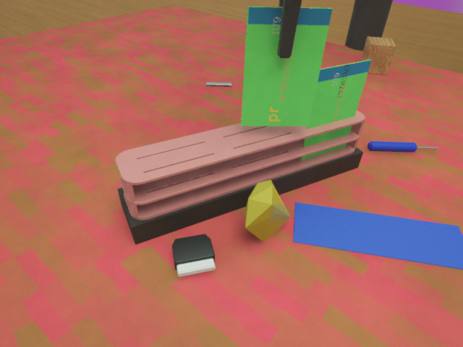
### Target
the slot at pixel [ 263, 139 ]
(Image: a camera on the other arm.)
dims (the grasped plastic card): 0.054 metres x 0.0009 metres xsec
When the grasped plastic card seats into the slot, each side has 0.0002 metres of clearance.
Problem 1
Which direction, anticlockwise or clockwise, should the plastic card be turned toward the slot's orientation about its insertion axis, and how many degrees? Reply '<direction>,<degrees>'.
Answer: anticlockwise,25
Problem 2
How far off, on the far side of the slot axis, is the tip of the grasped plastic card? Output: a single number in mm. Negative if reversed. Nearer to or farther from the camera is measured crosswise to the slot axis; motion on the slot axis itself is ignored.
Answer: +4.7
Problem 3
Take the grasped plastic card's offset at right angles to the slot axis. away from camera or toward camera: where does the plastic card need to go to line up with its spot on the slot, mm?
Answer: toward camera, 4.7 mm
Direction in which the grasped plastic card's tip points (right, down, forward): [-0.02, 0.78, 0.62]
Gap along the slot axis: 11.2 mm
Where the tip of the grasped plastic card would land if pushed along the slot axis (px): (273, 137)
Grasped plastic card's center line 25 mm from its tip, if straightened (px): (278, 96)
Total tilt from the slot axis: 0°
